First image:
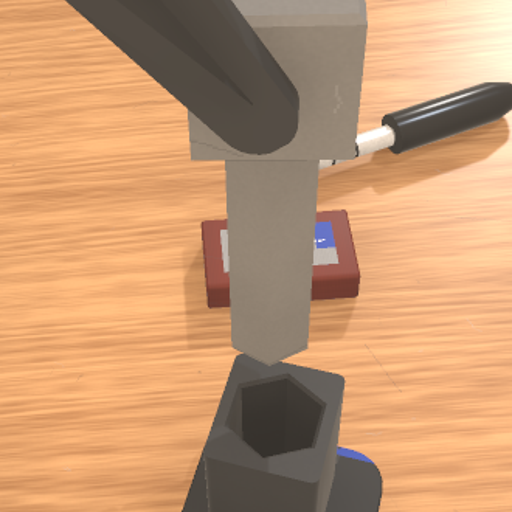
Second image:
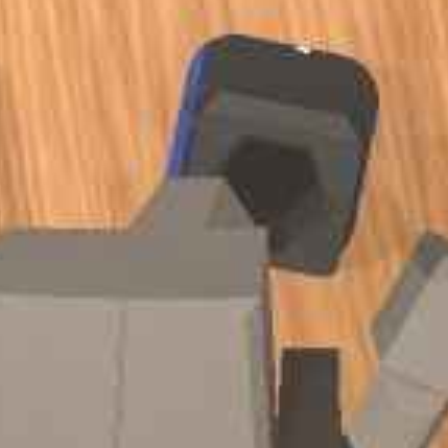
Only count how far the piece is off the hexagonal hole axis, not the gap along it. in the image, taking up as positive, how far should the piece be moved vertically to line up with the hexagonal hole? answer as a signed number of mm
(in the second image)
+2 mm
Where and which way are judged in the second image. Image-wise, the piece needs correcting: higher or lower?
Higher
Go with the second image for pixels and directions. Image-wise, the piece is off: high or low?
Low
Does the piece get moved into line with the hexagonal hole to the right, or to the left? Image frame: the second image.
right
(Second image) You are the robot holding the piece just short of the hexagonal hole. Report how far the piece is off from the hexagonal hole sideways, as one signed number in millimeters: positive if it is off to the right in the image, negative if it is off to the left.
-10 mm
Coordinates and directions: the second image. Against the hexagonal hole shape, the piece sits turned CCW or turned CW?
CCW
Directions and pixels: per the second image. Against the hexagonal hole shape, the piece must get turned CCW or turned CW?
CW
